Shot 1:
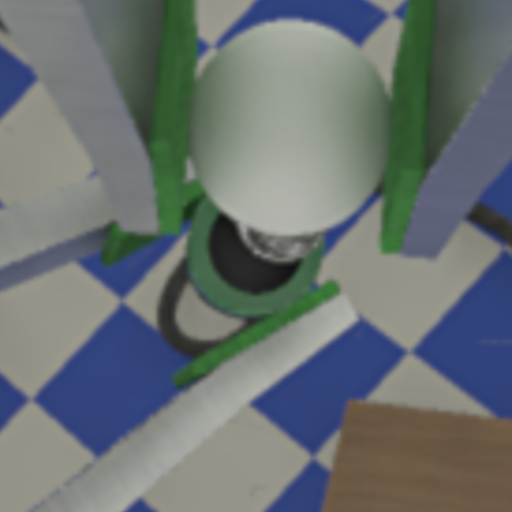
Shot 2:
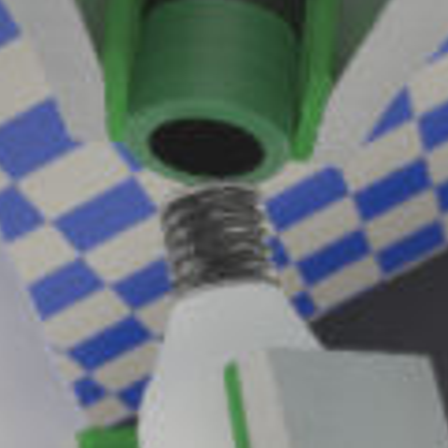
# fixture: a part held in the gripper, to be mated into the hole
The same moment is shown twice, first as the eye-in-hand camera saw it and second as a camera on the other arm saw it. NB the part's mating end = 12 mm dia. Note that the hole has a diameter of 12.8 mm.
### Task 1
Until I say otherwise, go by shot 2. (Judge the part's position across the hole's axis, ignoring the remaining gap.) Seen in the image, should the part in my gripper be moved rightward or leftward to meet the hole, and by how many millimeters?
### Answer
Leftward, 1.1 mm
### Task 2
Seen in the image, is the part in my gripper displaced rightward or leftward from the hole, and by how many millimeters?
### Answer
Rightward, 1.1 mm
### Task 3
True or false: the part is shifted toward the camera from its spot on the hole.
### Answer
False
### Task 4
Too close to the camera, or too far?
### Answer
Too far.
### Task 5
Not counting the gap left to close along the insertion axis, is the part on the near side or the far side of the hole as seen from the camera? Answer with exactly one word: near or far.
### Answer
far
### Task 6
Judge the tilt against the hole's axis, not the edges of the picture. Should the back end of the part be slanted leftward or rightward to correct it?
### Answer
It should be slanted leftward.
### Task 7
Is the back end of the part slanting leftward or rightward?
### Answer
It slants rightward.
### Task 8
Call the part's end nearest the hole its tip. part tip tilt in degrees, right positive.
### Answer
-16.1
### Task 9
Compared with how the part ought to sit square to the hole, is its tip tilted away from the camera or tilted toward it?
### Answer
Toward it
